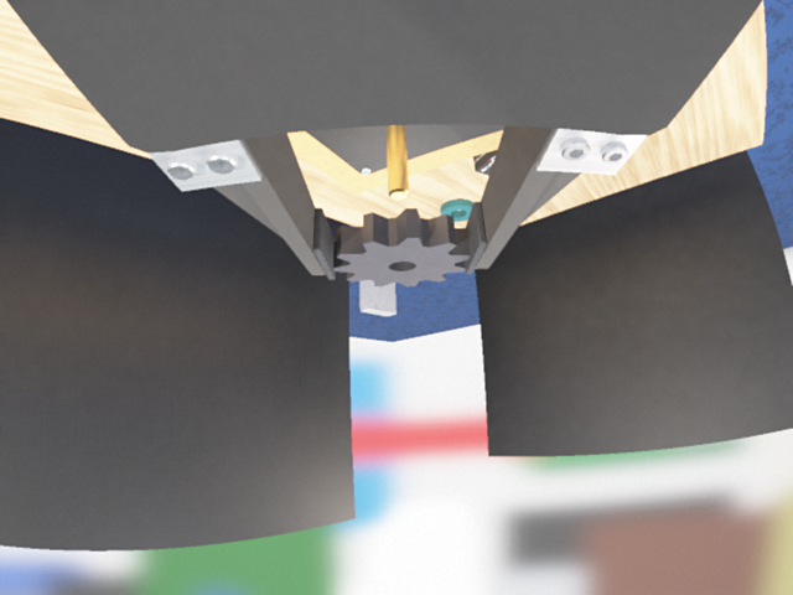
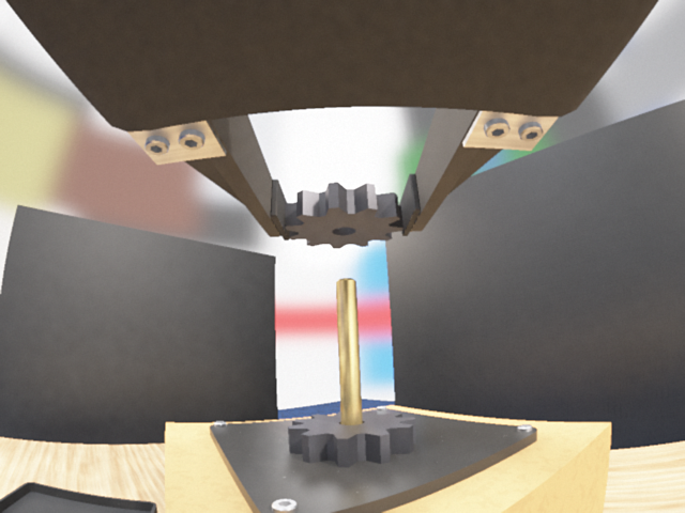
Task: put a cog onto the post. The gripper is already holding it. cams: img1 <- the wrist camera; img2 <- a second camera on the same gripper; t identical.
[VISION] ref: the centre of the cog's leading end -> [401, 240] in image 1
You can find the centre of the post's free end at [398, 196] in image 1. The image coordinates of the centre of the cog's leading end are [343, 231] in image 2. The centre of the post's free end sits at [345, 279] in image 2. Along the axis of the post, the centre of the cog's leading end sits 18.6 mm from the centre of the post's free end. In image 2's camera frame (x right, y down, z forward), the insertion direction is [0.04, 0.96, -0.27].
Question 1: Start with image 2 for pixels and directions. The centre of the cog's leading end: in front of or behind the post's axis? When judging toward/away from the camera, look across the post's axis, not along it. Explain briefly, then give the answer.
Image 2: leading end at [343, 231], post at [345, 279]
Image 1: leading end at [401, 240], post at [398, 196]
Let g be the gap along the axis, d the offset away from image 2's camera, and s the offset to the right in image 2
s ≈ 0.0 mm
In image 2 it looks 18.5 mm out along the axis: 0.98 g - 0.2 d = 18.5
In image 1 it looks 15.2 mm out along the axis: 0.86 g + 0.51 d - 0.01 s = 15.2
Solving: g = 18.6 mm, d = -1.5 mm
Answer: In front

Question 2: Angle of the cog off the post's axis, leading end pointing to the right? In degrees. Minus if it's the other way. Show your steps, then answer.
Leading end at [343, 231]
10 mm back along its center line: [342, 207]
If it were straight, that would be at [342, 207]
The difference has a component of 0.0 px to the right
At about 2.53 px/mm, that's 0.0 / 2.53 = 0.0 mm
Its tail end leans asin(0.0 / 10) = 0° that way
Answer: 0

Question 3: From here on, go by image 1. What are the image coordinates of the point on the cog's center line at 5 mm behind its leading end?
[401, 254]

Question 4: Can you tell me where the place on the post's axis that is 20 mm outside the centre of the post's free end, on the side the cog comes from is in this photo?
[401, 246]

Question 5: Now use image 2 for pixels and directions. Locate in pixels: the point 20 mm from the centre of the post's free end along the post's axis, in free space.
[343, 229]

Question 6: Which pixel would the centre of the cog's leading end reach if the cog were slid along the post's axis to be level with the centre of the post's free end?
[345, 278]

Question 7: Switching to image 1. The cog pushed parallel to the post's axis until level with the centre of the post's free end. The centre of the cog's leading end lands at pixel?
[398, 193]
